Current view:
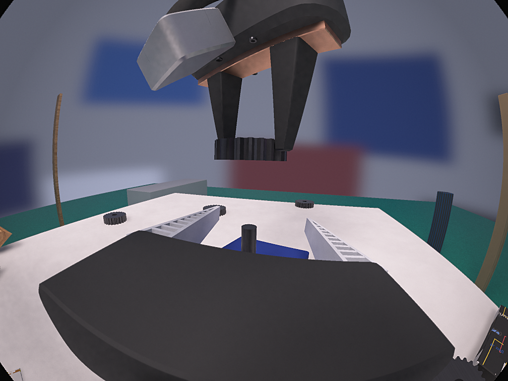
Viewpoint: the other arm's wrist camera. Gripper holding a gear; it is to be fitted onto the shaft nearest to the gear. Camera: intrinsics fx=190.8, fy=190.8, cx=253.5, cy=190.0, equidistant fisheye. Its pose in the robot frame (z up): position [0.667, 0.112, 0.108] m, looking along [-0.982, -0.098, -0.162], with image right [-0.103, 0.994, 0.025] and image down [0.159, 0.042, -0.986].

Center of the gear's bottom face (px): (250, 160)
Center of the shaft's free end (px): (249, 226)
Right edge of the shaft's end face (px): (256, 226)
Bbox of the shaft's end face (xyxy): [241, 224, 256, 229]
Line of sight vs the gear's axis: 89.8 degrees
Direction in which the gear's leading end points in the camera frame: [-0.03, 0.99, 0.16]
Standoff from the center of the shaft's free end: 45.0 mm
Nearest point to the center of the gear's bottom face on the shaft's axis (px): (250, 160)
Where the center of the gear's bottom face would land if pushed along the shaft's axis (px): (249, 226)
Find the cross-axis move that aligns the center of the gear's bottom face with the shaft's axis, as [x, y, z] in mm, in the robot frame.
[0.0, 0.0, 0.0]
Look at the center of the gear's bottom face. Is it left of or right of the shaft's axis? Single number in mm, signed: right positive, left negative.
0.0
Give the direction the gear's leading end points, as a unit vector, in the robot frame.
[0.00, 0.00, -1.00]
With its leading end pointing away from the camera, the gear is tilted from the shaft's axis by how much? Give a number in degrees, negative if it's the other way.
0.0
